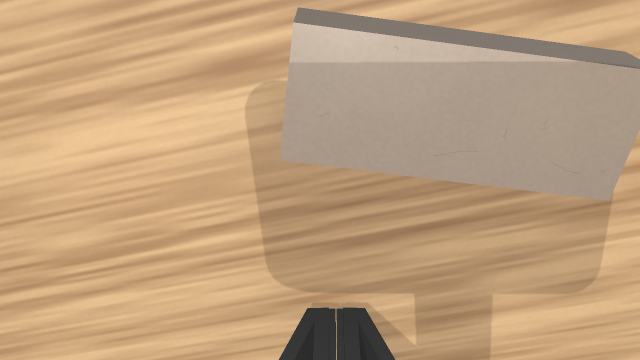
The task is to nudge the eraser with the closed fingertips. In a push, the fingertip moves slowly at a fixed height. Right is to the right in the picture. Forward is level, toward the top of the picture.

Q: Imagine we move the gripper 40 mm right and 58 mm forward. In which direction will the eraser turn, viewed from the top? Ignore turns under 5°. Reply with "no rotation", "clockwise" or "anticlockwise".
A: anticlockwise

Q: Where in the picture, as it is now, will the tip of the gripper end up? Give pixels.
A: (604, 53)

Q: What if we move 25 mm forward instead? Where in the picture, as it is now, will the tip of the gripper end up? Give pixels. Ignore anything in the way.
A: (338, 230)
